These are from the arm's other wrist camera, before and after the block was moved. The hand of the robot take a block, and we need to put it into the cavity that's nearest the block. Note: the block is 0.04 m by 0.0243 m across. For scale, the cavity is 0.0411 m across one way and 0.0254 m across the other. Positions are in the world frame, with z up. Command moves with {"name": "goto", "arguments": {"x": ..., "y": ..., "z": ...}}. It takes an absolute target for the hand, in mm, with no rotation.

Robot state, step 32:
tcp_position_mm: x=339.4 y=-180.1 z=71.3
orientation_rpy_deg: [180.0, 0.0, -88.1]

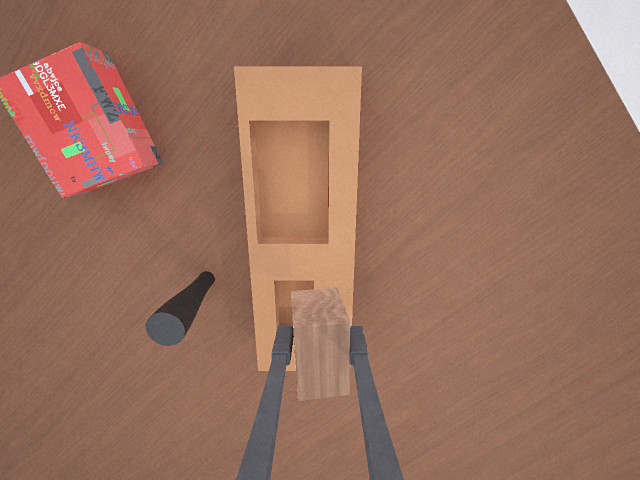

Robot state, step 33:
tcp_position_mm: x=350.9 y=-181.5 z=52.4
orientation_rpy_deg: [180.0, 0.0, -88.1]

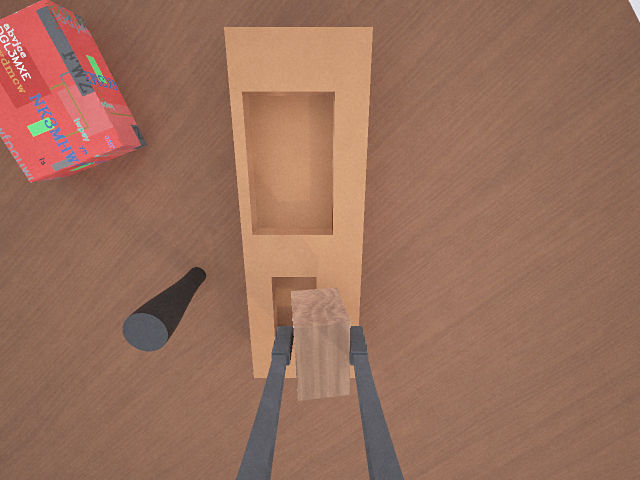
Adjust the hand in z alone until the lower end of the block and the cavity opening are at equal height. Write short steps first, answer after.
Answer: Now at x=350.9 y=-181.5 z=52.4
Move by x=0.0 y=0.0 z=-12.7
x: 350.9 + 0.0 = 350.9
y: -181.5 + 0.0 = -181.5
z: 52.4 - 12.7 = 39.7
Final answer: {"name": "goto", "arguments": {"x": 350.9, "y": -181.5, "z": 39.7}}
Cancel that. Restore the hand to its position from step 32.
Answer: {"name": "goto", "arguments": {"x": 339.4, "y": -180.1, "z": 71.3}}
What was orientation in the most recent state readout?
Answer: [180.0, 0.0, -88.1]
